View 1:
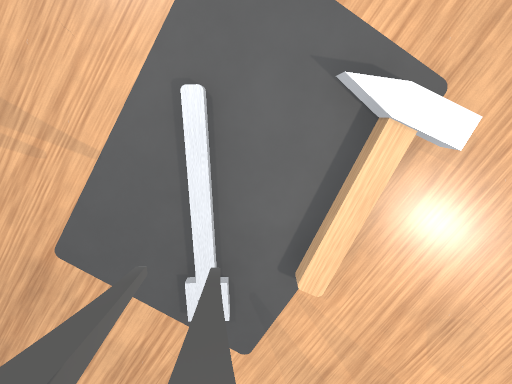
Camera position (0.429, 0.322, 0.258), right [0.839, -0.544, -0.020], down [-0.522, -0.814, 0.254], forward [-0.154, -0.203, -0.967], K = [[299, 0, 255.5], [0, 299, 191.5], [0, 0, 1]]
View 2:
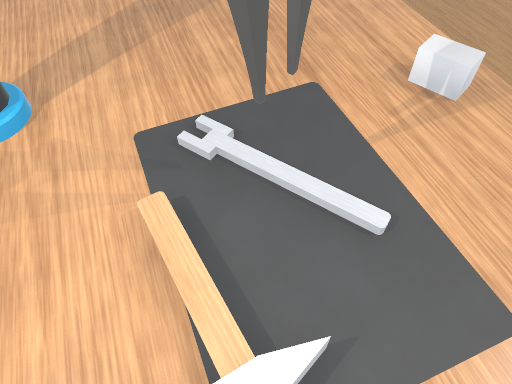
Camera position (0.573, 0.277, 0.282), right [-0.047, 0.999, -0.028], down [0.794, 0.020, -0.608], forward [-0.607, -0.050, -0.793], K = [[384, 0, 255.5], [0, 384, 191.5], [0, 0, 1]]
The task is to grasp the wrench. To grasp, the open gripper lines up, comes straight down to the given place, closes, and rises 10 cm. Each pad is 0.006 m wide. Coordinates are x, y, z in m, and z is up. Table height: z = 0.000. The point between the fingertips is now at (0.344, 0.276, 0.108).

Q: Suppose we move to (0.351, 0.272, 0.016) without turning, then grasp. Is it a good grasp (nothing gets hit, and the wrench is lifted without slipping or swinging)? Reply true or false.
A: false

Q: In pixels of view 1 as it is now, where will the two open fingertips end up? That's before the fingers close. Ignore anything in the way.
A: (196, 215) and (238, 215)

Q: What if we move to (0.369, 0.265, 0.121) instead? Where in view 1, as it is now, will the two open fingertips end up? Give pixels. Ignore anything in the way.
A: (188, 275) and (258, 276)

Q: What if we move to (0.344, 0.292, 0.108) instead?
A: (129, 247) and (194, 249)
